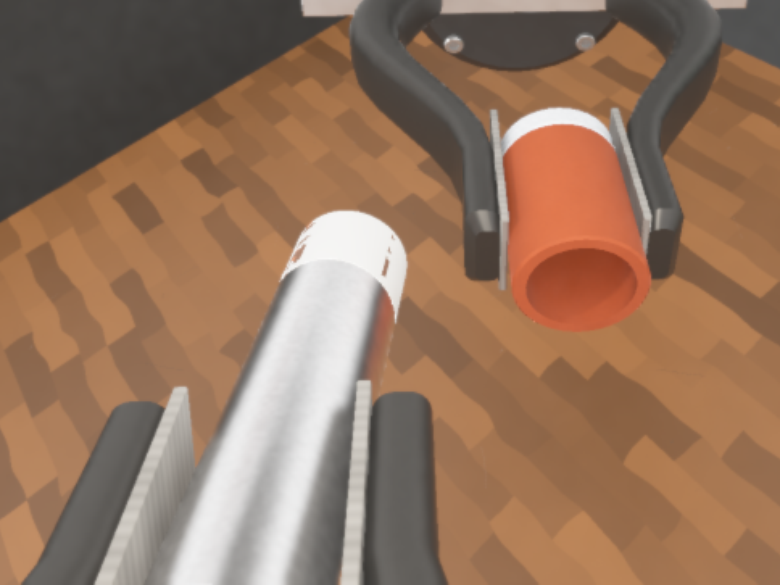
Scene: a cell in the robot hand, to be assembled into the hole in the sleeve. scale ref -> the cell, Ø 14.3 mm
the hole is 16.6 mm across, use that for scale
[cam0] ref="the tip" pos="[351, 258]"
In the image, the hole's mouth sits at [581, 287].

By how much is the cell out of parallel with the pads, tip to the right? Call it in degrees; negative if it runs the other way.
8
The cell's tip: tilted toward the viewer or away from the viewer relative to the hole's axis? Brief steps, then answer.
Tip at [351, 258]
30 mm back along its center line: [290, 444]
If it were straight, that would be at [326, 497]
The difference has a component of 45.1 px toward the viewer
At about 6.26 px/mm, that's 45.1 / 6.26 = 7.2 mm
Its back end leans asin(7.2 / 30) = 14° that way, so its tip points away from the viewer
=> away
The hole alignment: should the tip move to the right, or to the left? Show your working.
Tip at [351, 258], hole at [581, 287]
Gap along the axis ≈ 11.6 mm
Pushed straight in, it lands at [358, 194]
Its miss has a component of 216.9 px to the left
Scale that way ≈ 6.94 px/mm
Offset = 216.9 / 6.94 = 31.3 mm
=> right
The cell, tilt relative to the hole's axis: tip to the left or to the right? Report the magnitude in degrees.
right, 5 degrees
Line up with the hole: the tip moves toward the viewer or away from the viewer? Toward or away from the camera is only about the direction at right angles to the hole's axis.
away
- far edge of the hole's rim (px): [580, 324]
